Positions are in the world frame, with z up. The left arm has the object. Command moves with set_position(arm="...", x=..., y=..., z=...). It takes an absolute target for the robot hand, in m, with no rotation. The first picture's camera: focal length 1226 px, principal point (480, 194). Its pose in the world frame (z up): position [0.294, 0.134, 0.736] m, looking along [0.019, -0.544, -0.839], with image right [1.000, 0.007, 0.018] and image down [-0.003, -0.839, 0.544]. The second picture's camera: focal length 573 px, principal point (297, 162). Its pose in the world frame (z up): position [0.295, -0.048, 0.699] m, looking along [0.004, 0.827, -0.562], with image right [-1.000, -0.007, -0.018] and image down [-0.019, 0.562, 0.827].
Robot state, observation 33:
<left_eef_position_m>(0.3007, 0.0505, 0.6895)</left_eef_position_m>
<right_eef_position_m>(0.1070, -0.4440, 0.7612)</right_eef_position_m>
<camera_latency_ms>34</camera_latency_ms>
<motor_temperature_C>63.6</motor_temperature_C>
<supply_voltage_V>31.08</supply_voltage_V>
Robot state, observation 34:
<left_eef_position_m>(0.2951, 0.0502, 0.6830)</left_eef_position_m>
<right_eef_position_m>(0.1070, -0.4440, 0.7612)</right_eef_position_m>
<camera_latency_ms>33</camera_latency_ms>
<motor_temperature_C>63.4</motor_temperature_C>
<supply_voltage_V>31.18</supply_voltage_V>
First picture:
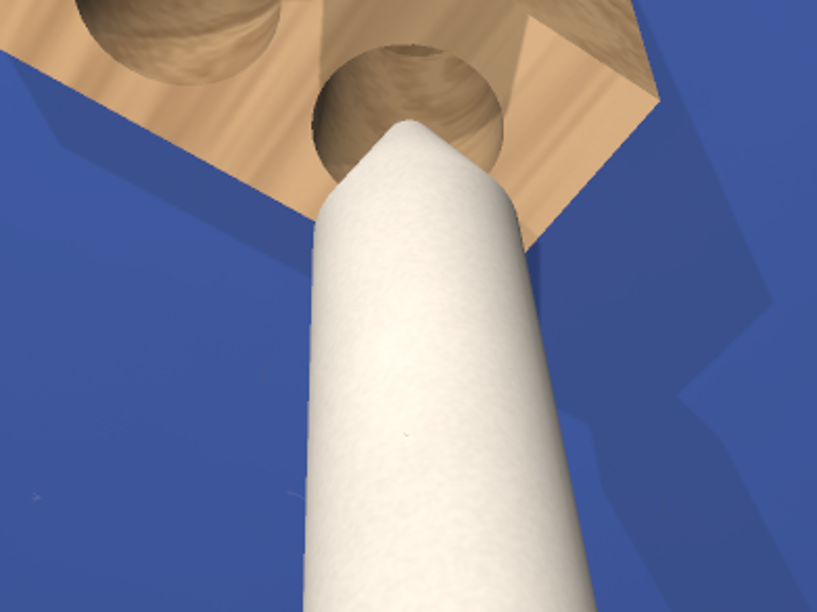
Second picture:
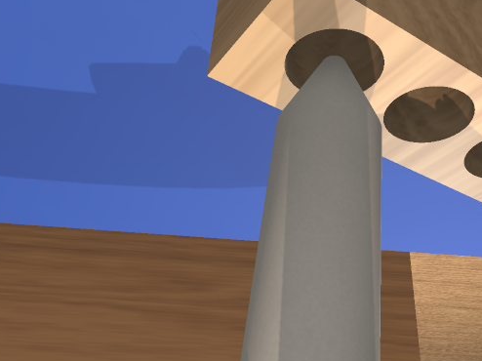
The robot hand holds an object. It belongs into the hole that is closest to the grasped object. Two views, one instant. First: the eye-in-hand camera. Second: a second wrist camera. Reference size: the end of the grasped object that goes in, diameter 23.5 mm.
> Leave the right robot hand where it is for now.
set_position(arm="right", x=0.1070, y=-0.4440, z=0.7612)
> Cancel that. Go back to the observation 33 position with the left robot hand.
set_position(arm="left", x=0.3007, y=0.0505, z=0.6895)
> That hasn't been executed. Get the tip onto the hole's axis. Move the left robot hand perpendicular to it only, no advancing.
set_position(arm="left", x=0.2950, y=0.0512, z=0.6830)
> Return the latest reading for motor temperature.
63.4 C
